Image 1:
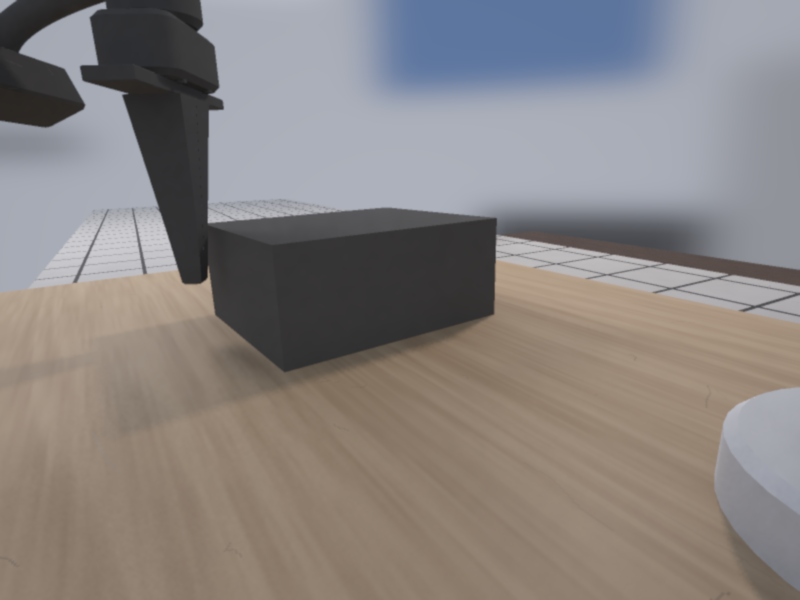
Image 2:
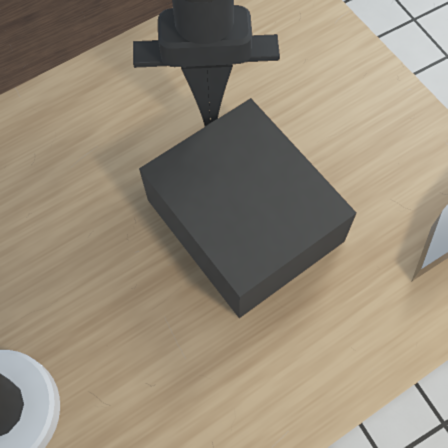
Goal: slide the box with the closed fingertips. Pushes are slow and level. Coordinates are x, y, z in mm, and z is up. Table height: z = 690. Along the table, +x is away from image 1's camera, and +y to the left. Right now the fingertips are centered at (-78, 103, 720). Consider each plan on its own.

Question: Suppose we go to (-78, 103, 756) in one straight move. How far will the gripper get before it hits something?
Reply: All the way

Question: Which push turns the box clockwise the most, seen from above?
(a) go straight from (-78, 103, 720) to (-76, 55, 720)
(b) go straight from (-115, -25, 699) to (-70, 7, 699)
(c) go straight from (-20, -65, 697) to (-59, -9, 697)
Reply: (c)

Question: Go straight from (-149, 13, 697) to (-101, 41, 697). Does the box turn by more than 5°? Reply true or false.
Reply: true

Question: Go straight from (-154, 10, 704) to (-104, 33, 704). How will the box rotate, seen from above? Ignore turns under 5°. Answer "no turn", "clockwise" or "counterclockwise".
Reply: clockwise

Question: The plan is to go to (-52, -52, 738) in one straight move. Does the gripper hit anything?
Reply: Yes

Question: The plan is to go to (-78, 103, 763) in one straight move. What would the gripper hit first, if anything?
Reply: Nothing
